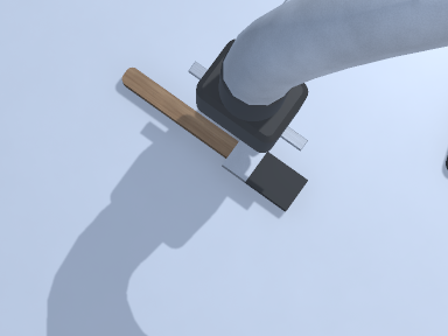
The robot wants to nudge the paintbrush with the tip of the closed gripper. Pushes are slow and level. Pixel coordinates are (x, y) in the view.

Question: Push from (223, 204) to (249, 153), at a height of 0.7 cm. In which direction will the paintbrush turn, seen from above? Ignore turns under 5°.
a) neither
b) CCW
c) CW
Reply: b

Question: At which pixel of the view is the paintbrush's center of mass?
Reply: (223, 143)
